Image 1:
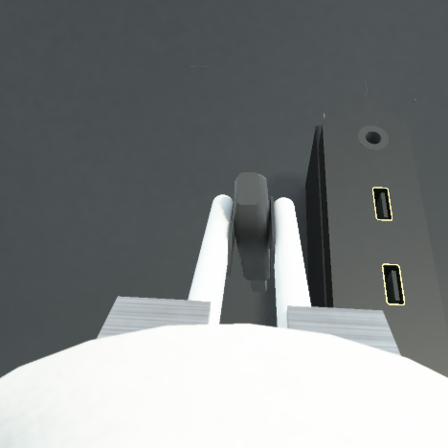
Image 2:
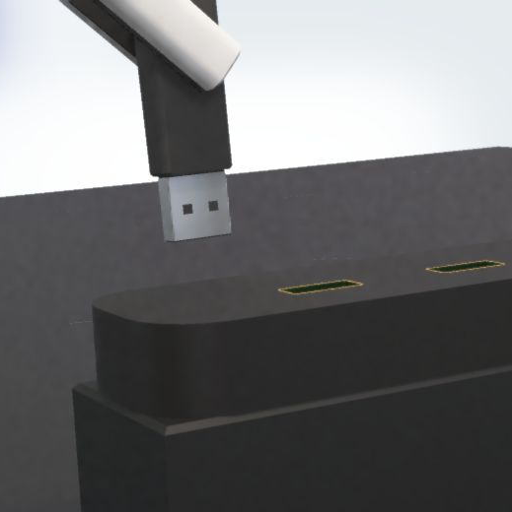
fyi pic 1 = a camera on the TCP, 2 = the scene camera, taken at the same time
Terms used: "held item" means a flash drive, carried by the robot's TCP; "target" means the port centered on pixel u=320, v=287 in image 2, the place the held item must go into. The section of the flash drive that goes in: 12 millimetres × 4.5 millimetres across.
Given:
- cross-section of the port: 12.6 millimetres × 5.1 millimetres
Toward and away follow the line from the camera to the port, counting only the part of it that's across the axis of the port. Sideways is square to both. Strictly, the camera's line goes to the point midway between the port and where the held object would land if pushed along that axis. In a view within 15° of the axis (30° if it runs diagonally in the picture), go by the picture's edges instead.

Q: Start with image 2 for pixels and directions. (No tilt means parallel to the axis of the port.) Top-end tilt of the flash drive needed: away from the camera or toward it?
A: The top end needs tilting 4° toward the camera.

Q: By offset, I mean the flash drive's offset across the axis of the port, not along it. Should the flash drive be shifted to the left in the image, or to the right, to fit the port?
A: It should be shifted to the right.

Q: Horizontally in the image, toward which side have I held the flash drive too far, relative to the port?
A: The left.

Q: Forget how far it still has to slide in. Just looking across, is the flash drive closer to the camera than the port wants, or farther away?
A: farther away

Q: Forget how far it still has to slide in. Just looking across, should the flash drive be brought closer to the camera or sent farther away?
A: closer

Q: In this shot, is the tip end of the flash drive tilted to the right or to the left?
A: It's tilted to the right.
